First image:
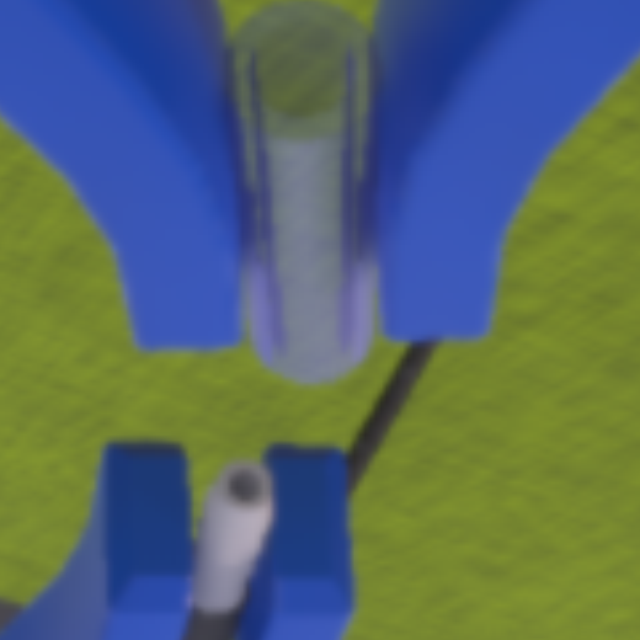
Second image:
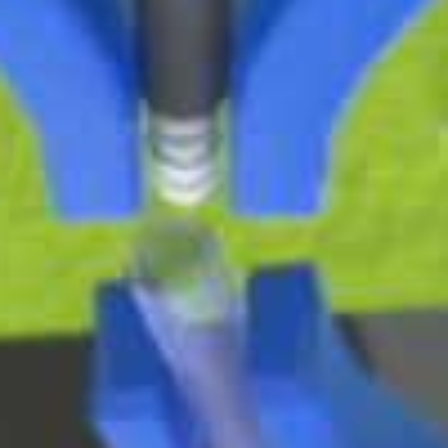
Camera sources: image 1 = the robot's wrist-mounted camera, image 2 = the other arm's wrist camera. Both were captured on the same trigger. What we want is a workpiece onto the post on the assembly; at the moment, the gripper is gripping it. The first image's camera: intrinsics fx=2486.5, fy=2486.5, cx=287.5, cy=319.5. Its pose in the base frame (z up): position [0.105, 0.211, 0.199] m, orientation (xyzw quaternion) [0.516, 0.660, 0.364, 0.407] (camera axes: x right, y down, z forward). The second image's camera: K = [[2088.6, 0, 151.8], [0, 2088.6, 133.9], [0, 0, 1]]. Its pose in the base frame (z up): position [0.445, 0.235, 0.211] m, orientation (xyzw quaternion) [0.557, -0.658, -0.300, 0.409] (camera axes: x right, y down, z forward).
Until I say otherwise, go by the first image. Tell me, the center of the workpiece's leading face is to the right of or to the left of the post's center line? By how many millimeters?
Right, 1.1 mm
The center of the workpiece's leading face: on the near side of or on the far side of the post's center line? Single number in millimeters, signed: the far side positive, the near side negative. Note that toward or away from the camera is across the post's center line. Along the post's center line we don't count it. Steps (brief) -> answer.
The first image: leading end at (311, 326), post at (245, 485)
The second image: leading end at (168, 253), post at (185, 179)
Let g be the gap along the axis, d the offset away from the first image's camera, and s the offset to the right in the first image
s ≈ 1.1 mm
In the first image it looks 12.4 mm out along the axis: 0.46 g + 0.89 d - 0.01 s = 12.4
In the second image it looks 6.9 mm out along the axis: 0.36 g - 0.88 d + 0.3 s = 6.9
Solving: g = 23.1 mm, d = 2.0 mm
Answer: 2.0
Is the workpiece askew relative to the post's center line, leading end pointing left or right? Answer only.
Right
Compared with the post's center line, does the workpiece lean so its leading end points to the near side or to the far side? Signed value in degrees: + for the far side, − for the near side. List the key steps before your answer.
Leading end at (311, 326)
30 mm back along its center line: (305, 156)
If it were straight, that would be at (390, 91)
The difference has a component of 79.7 px to the near side
At about 13.15 px/mm, that's 79.7 / 13.15 = 6.1 mm
Its tail end leans asin(6.1 / 30) = 12° that way, so its leading end points to the far side
Answer: 12
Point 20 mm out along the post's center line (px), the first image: (283, 366)
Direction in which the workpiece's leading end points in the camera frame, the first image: [0.02, 0.35, 0.94]
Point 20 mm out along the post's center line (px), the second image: (186, 257)
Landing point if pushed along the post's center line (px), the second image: (164, 161)
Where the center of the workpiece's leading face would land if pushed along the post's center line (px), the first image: (264, 467)
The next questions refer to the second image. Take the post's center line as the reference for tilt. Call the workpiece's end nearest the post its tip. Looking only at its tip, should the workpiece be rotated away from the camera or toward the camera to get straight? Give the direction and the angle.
Toward the camera, 9°
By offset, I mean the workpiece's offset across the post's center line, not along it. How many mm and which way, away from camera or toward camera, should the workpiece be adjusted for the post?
1.6 mm toward the camera.
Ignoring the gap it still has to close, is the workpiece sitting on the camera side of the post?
No
